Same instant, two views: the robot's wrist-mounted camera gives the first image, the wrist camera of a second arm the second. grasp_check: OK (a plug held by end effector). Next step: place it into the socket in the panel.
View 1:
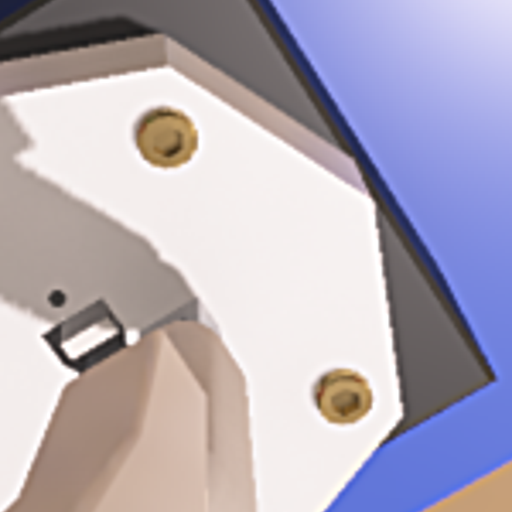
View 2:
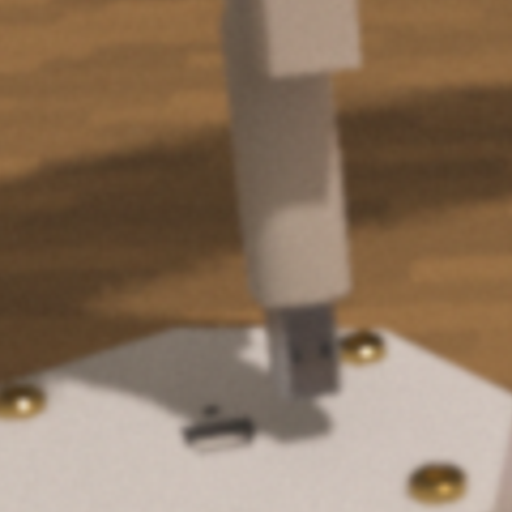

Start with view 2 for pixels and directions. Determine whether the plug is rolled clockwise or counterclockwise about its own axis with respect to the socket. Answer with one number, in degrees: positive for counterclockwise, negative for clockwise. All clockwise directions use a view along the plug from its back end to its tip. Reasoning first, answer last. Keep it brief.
Across its tip, its midline runs from [276, 395] to [342, 385]
Matched to the socket, that would run from [276, 395] to [343, 385]
So it's rolled about 0°
Final answer: 0

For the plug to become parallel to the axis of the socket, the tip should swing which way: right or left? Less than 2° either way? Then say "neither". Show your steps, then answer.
Tip at [309, 390]
30 mm back along its center line: [284, 141]
If it were straight, that would be at [289, 150]
The difference has a component of 3.0 px left
At about 8.85 px/mm, that's 3.0 / 8.85 = 0.3 mm
Its back end leans asin(0.3 / 30) = 1° that way, so its tip points right
Final answer: neither

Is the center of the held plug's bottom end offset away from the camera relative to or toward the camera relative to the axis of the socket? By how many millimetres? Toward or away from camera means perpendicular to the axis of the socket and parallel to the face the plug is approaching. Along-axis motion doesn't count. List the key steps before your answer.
View 2: tip at [309, 390], socket at [220, 435]
View 1: tip at [186, 339], socket at [89, 341]
Let g be the gap along the axis, d the offset away from view 2's camera, and s the offset to the right in view 2
s ≈ 11.1 mm
In view 2 it looks 4.1 mm out along the axis: 0.9 g + 0.44 d - 0.01 s = 4.1
In view 1 it looks -0.1 mm out along the axis: 0.46 g - 0.8 d - 0.38 s = -0.1
Solving: g = 5.6 mm, d = -1.9 mm
Final answer: 1.9 mm toward

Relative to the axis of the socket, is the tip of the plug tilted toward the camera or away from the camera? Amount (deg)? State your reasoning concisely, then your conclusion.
If it were straight, the plug would be seen about 65° from end-on
It's seen about 73° from end-on
Its back end leans 73 - 65 = 8° away from the camera, so its tip points toward the camera
Final answer: 8° toward
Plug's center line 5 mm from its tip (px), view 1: [185, 355]
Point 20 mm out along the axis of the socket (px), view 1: [89, 432]
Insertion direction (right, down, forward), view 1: [-0.07, -0.34, 0.94]
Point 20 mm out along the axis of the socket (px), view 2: [203, 281]
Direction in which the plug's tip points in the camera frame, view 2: [0.07, 0.96, 0.26]
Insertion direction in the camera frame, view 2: [0.04, 0.92, 0.39]
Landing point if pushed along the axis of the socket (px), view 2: [313, 433]
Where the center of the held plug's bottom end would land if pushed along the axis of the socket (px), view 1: [183, 316]

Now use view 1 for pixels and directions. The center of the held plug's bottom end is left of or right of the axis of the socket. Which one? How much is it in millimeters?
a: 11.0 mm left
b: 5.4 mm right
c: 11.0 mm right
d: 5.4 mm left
c
